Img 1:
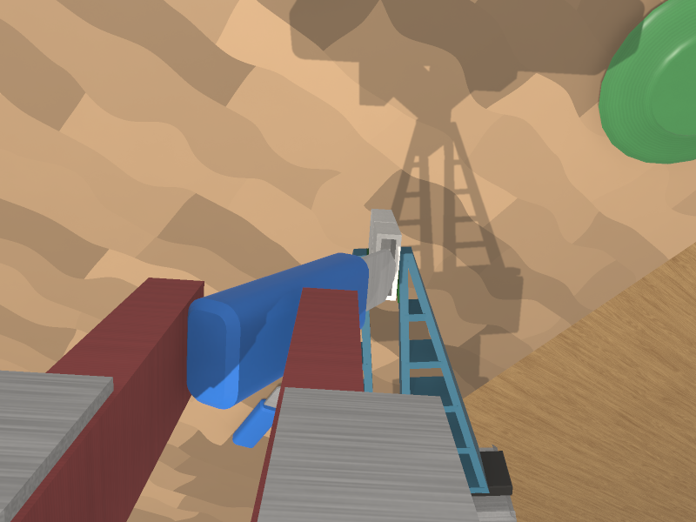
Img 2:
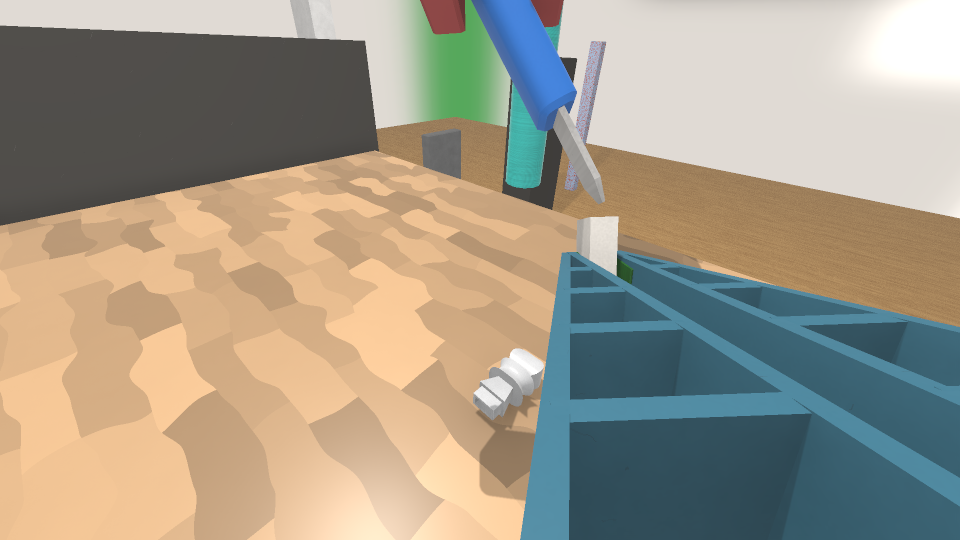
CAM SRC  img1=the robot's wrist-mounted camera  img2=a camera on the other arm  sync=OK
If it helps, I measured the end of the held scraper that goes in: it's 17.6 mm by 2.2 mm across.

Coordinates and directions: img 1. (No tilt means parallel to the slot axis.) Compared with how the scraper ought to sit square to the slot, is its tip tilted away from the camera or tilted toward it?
Away from the camera

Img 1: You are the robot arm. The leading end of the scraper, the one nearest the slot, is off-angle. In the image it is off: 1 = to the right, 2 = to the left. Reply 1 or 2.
1

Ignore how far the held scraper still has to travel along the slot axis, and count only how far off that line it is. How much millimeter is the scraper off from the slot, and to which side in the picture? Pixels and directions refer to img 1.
2 mm to the right

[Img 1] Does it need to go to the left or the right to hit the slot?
left

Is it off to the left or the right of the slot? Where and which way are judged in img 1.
right
